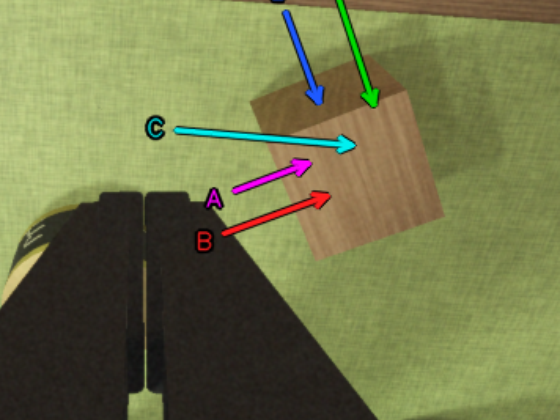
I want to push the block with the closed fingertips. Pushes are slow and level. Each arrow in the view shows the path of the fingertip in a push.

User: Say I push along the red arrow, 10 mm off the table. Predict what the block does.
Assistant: It slides, and turns counterclockwise by about 35° (seen from above).
